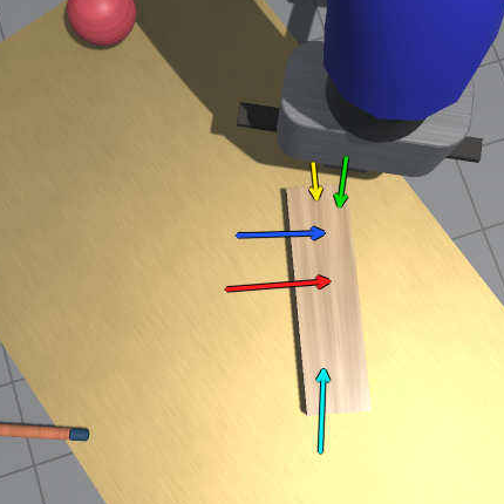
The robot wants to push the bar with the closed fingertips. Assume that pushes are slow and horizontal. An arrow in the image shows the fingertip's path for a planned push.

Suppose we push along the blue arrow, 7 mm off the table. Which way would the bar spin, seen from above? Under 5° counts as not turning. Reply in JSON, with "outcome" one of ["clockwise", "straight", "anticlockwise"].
{"outcome": "clockwise"}
